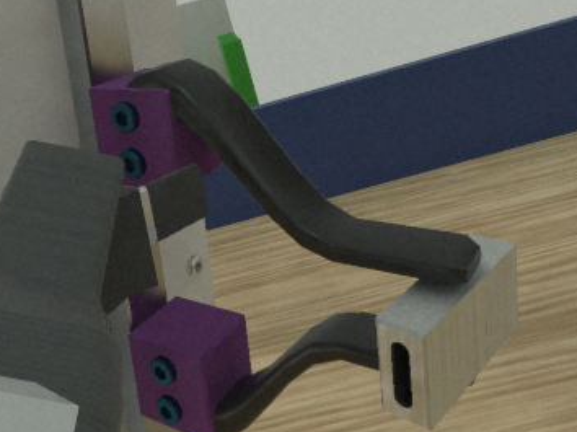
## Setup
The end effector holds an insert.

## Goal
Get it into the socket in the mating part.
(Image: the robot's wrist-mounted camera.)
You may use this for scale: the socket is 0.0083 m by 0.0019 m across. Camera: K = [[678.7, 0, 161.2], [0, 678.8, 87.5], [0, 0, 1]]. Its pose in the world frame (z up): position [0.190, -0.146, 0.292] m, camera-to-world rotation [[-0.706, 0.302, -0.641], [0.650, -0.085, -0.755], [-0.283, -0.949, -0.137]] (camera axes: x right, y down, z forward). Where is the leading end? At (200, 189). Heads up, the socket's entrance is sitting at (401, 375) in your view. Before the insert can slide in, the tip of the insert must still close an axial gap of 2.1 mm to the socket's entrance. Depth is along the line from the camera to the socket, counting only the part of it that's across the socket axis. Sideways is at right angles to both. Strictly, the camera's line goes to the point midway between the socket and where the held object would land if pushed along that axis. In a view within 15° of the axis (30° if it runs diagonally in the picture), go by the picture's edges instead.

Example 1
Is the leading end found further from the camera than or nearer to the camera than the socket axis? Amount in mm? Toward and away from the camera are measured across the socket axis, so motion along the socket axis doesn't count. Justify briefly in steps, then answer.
Leading end at (200, 189), socket at (401, 375)
Gap along the axis ≈ 2.1 mm
Pushed straight in, it lands at (210, 184)
Its miss has a component of 46.9 px further from the camera
Scale that way ≈ 5.19 px/mm
Offset = 46.9 / 5.19 = 9.0 mm
Answer: further, 9.0 mm

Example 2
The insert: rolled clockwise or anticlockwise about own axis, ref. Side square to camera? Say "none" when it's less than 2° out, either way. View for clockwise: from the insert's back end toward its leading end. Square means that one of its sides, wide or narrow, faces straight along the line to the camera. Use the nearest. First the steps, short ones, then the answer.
Across its leading end, its midline runs from (195, 164) to (204, 214)
Square to the camera, that would run from (188, 165) to (211, 213)
So it's rolled about 23° clockwise
Answer: clockwise

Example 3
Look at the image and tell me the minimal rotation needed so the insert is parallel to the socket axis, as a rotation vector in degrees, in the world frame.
[0, 0, 0]

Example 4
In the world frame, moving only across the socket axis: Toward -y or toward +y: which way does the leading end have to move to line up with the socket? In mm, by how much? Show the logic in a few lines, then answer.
Move toward the bottom of the picture ≈ 33.2 mm, along [0.06, 0.53, -0.85]
Move further from the camera ≈ -9.0 mm, along [0.03, -0.85, -0.53]
y: 33.2 × 0.53 + -9.0 × -0.85 = 25.2 mm
Answer: +y, 25.2 mm

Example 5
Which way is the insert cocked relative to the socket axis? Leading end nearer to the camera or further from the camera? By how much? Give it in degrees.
0°

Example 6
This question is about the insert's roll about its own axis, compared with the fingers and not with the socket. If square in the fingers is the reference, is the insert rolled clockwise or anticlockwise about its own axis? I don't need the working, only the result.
anticlockwise

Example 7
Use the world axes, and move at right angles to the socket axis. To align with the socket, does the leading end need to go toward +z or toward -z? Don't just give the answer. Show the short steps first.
Move toward the bottom of the picture ≈ 33.2 mm, along [0.06, 0.53, -0.85]
Move further from the camera ≈ -9.0 mm, along [0.03, -0.85, -0.53]
z: 33.2 × -0.85 + -9.0 × -0.53 = -23.5 mm
Answer: -z

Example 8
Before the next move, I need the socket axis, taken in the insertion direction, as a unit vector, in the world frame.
[-1.00, 0.00, -0.07]

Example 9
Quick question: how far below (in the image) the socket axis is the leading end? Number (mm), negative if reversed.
-33.2

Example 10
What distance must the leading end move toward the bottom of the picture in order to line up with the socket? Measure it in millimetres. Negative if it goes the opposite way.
+33.2

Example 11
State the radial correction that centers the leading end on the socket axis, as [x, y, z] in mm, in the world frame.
[1.6, 25.2, -23.4]

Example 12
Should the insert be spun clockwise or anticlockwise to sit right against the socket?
clockwise

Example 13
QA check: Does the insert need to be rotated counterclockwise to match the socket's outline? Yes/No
No

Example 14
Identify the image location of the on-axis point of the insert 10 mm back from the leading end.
(148, 214)

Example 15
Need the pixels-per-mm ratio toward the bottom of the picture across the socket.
9.3

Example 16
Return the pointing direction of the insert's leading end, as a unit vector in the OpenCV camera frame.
[0.72, -0.24, 0.65]

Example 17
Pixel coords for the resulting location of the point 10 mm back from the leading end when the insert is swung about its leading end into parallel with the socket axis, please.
(148, 214)

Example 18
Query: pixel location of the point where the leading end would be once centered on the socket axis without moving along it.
(392, 384)
